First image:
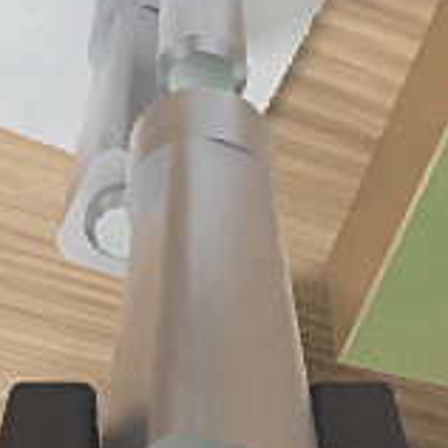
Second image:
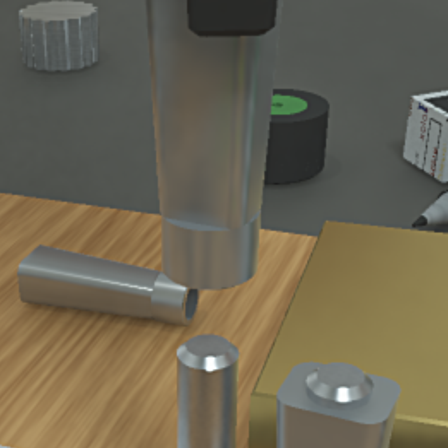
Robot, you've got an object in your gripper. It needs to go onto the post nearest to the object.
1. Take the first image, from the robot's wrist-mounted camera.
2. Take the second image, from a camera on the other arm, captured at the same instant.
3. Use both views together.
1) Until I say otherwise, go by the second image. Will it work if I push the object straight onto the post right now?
Yes. It's lined up and straight, so guide it straight on.
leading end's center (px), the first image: [201, 149]
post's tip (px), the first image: [201, 81]
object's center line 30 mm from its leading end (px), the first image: [201, 373]
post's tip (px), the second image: [208, 345]
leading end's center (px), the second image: [209, 268]
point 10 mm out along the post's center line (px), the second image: [209, 282]
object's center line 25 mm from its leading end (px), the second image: [212, 80]
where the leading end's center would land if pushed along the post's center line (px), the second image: [208, 345]
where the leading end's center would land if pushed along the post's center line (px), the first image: [201, 81]
